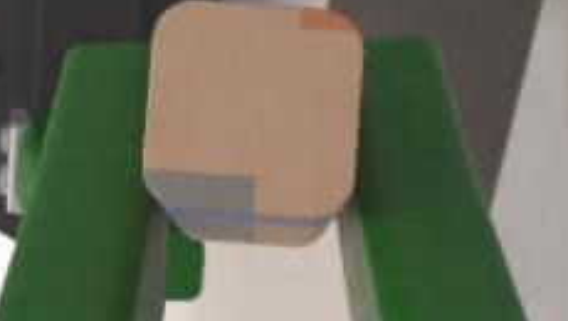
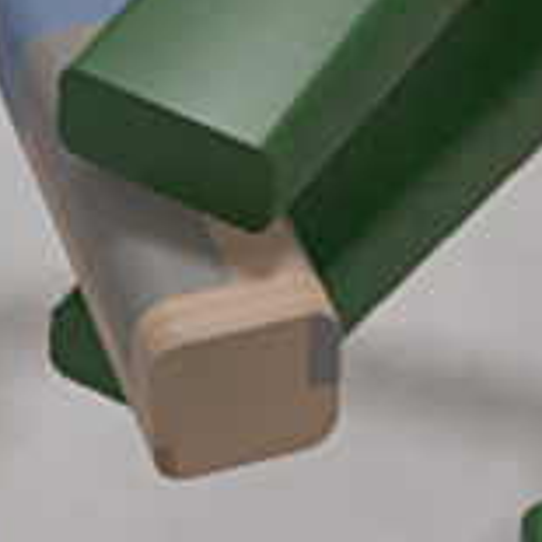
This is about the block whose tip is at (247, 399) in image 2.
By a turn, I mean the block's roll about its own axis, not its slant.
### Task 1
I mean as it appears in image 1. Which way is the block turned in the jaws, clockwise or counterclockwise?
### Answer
clockwise
